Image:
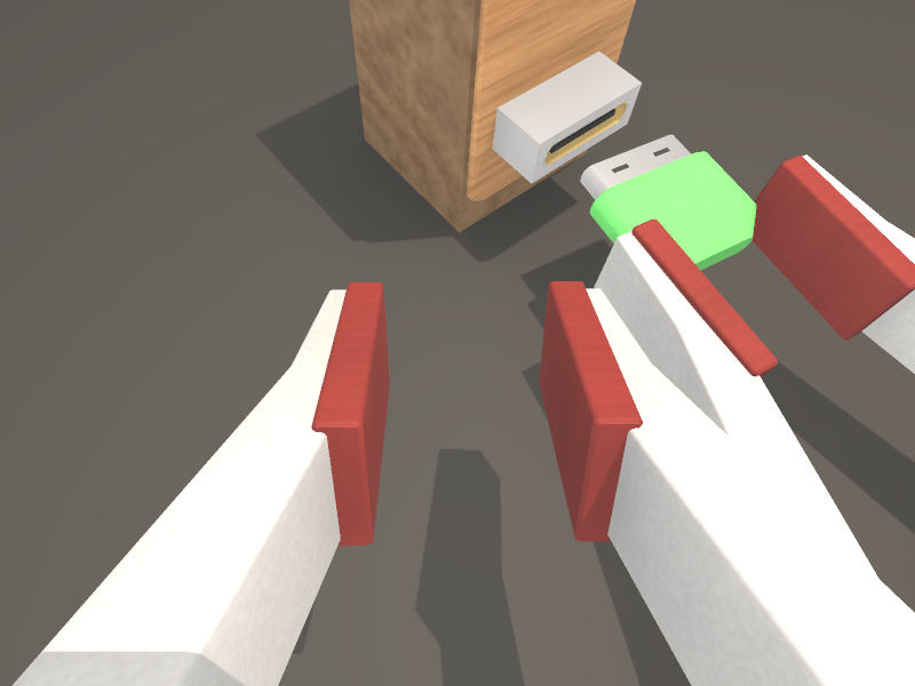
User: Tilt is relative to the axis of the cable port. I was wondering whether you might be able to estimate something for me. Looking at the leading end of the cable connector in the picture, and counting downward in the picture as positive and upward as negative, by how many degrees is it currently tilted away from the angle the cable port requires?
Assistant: -8°
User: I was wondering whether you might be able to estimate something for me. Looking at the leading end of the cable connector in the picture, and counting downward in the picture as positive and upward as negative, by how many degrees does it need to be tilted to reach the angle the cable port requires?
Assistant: +8°
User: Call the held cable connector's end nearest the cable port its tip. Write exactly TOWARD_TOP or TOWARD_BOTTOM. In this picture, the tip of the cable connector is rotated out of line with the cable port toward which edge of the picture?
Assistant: TOWARD_TOP
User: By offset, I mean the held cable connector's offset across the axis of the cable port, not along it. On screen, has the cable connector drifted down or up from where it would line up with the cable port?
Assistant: Up
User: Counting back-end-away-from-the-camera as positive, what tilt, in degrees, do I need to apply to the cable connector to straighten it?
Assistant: 7 degrees
